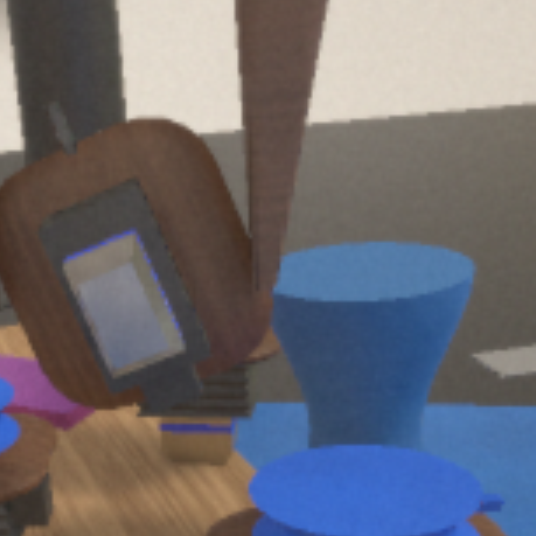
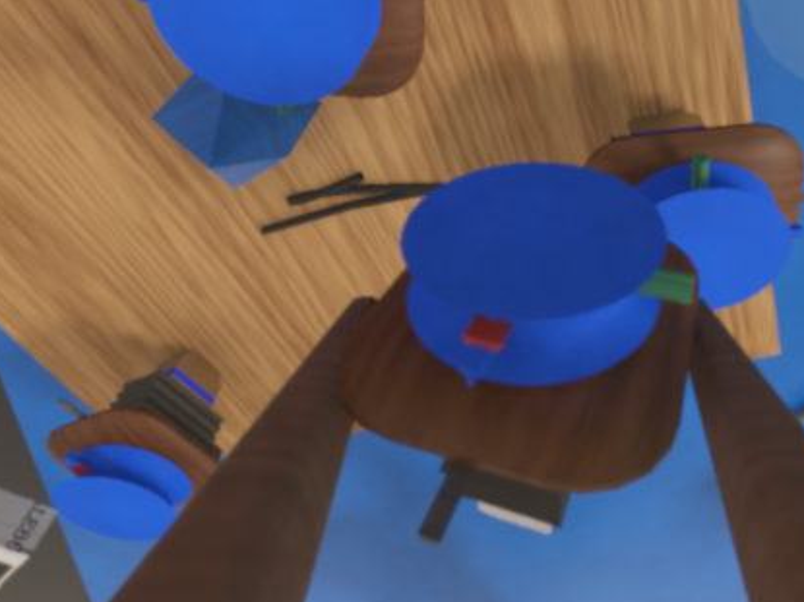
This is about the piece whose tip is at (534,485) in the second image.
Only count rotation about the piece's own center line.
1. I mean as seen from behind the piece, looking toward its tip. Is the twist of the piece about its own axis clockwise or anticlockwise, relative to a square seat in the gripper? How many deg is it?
18° clockwise
